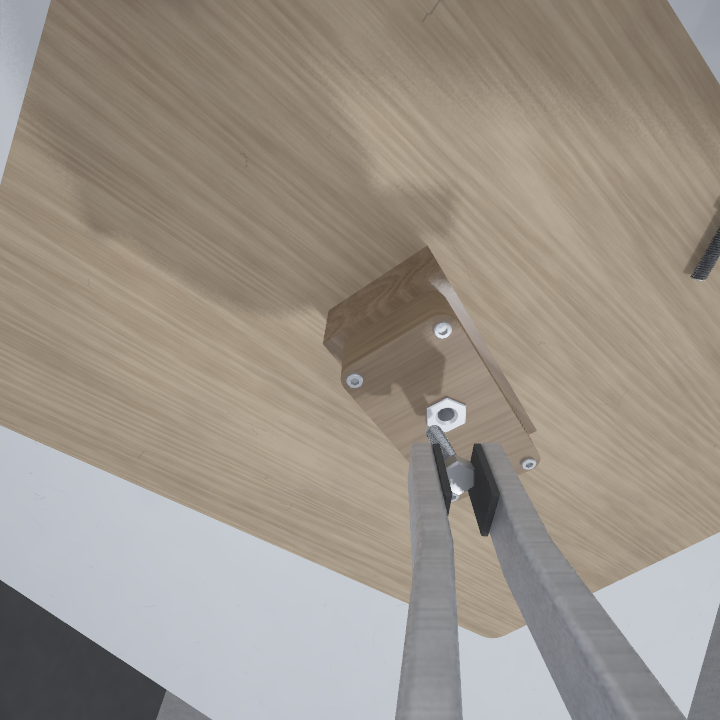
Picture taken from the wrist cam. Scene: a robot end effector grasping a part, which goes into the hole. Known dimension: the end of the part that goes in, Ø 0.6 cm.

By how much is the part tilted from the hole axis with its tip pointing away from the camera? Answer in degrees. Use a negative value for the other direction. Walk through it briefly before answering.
If it were straight, the part would be seen about 43° from end-on
It's seen about 26° from end-on
Its rear end leans 43 - 26 = 17° nearer to the camera, so its tip points further from the camera
Final answer: 17

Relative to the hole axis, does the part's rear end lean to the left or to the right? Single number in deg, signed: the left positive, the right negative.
-7
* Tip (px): [434, 432]
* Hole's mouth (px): [446, 416]
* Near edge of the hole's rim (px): [444, 410]
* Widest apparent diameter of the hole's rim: 17 px
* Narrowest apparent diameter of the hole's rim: 13 px
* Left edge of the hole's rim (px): [438, 418]
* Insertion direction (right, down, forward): [0.00, -0.52, 0.86]
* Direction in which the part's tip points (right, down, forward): [-0.02, -0.22, 0.98]
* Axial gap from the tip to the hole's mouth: 7.4 mm
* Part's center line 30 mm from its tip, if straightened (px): [451, 502]
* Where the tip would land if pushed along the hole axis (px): [430, 418]
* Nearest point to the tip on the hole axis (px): [450, 429]
